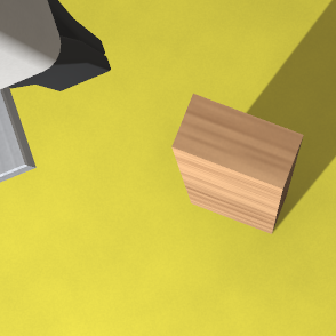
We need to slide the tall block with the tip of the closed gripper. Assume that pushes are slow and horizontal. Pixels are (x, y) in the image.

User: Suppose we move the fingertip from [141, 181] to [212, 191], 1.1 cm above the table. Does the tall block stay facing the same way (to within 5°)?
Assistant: Yes.
